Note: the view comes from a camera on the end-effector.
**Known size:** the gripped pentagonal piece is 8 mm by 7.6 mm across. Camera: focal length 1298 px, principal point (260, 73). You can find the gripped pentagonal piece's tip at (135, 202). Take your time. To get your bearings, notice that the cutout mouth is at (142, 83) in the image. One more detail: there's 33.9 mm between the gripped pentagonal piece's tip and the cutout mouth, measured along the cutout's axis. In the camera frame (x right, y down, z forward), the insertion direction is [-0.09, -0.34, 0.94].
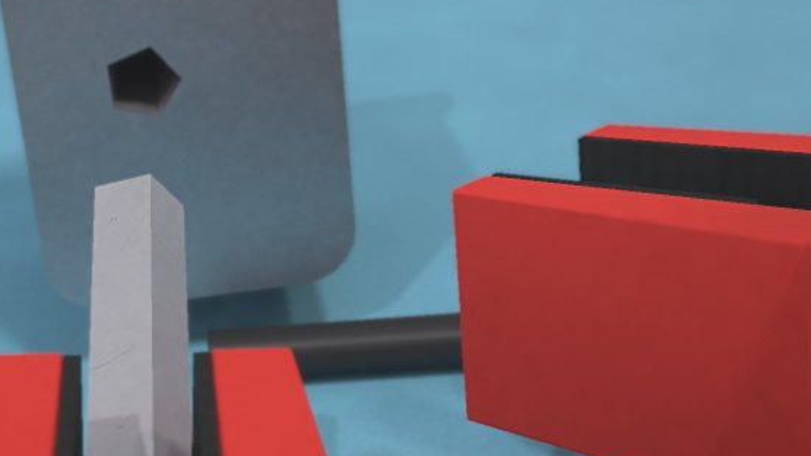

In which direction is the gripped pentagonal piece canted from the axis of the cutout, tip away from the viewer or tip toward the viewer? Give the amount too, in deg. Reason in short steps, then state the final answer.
If it were straight, the gripped pentagonal piece would be seen about 25° from end-on
It's seen about 47° from end-on
Its tail end leans 47 - 25 = 22° away from the viewer, so its tip points toward the viewer
Answer: toward, 22 degrees
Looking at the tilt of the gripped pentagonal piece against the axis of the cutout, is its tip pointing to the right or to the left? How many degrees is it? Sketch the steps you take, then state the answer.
Tip at (135, 202)
20 mm back along its center line: (134, 396)
If it were straight, that would be at (135, 321)
The difference has a component of 1.3 px to the left
At about 13.47 px/mm, that's 1.3 / 13.47 = 0.1 mm
Its tail end leans asin(0.1 / 20) = 0° that way
Answer: 0 degrees
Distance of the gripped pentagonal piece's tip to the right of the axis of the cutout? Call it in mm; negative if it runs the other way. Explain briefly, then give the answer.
Tip at (135, 202), cutout at (142, 83)
Gap along the axis ≈ 33.9 mm
Pushed straight in, it lands at (135, 71)
Its miss has a component of 7.3 px to the left
Scale that way ≈ 8.95 px/mm
Offset = 7.3 / 8.95 = 0.8 mm
Answer: -0.8
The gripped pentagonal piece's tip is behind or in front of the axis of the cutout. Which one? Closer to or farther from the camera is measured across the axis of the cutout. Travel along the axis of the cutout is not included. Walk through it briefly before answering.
Tip at (135, 202), cutout at (142, 83)
Gap along the axis ≈ 33.9 mm
Pushed straight in, it lands at (135, 71)
Its miss has a component of 11.8 px toward the viewer
Scale that way ≈ 8.37 px/mm
Offset = 11.8 / 8.37 = 1.4 mm
Answer: in front
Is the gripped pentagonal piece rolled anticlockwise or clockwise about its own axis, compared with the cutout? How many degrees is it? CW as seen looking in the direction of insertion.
clockwise, 7 degrees
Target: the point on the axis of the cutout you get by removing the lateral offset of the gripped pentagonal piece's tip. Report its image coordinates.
(144, 217)
